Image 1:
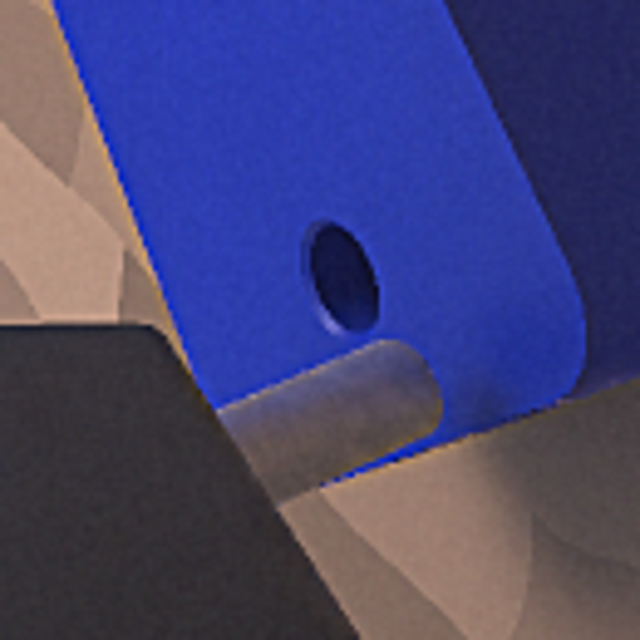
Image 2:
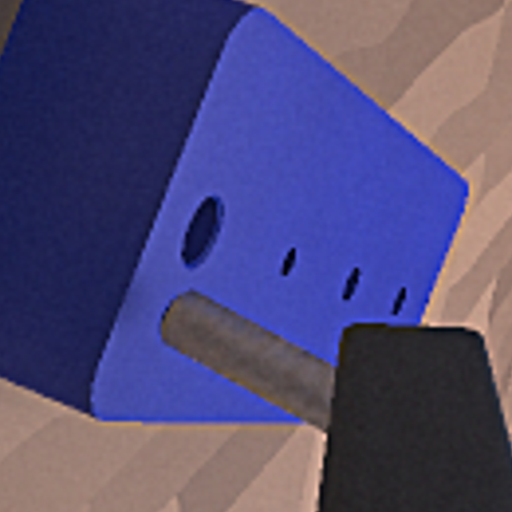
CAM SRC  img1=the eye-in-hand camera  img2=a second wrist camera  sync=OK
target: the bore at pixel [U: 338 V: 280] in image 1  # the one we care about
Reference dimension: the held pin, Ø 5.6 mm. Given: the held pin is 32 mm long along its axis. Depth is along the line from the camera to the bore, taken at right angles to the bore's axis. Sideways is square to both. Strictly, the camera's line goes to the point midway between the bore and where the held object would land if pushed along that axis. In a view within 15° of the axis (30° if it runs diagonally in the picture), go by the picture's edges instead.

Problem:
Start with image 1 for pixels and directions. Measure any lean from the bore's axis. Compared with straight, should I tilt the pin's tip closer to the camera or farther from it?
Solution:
Closer to the camera.
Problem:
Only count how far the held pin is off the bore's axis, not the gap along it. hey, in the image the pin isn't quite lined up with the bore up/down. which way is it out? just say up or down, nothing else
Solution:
down
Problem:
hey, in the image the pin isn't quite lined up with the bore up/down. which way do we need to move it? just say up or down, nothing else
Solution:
up
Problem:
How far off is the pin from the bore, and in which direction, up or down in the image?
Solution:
6.8 mm down
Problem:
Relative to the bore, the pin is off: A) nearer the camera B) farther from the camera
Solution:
A
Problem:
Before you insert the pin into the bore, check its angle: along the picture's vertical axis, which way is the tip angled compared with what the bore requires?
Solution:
Up
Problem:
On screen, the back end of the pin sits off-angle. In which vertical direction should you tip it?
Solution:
Up
